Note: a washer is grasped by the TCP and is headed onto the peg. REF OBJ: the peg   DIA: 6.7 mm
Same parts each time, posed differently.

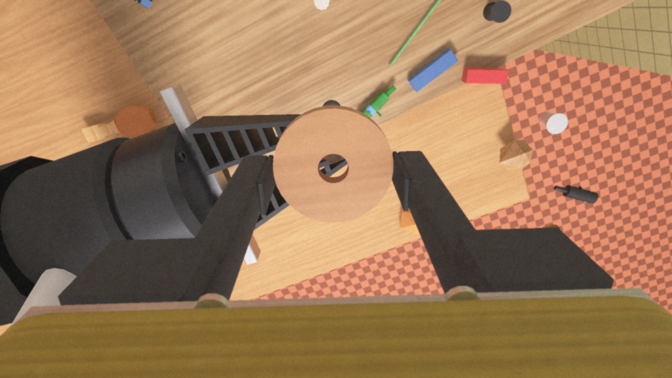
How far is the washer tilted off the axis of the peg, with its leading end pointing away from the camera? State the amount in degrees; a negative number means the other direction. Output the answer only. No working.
0

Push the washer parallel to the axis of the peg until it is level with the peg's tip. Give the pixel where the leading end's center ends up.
(332, 154)

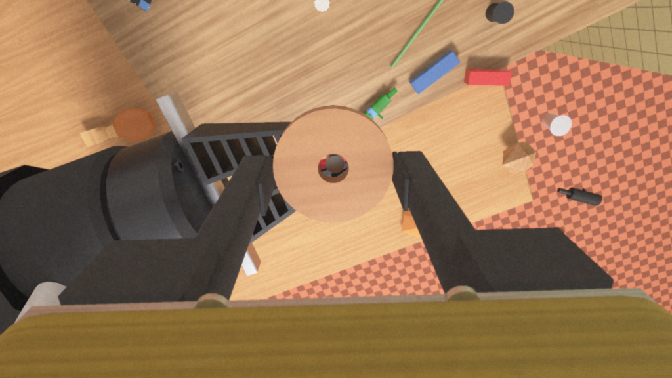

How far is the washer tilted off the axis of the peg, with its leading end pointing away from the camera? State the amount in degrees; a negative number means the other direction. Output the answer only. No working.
0

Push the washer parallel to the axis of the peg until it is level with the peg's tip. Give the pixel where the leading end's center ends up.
(333, 159)

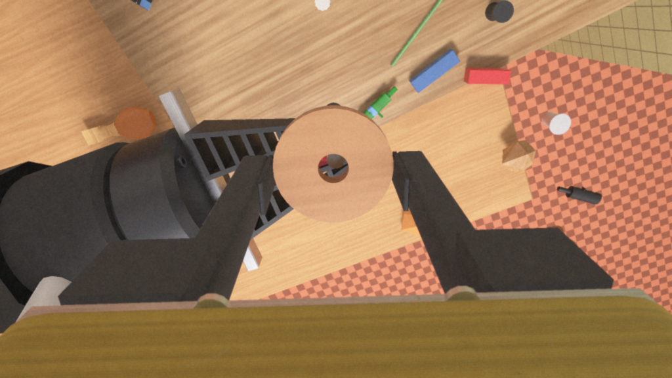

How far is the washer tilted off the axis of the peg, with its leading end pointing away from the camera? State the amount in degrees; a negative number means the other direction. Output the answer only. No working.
0

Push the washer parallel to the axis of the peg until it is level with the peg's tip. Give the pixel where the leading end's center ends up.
(333, 157)

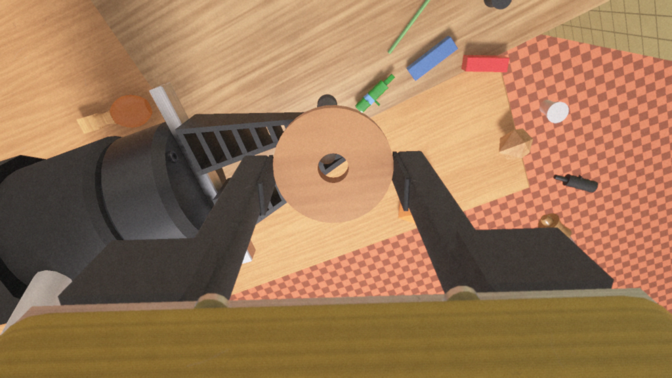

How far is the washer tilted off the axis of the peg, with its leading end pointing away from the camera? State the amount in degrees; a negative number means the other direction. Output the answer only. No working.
4

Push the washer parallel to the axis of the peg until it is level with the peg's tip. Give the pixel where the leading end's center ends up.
(333, 156)
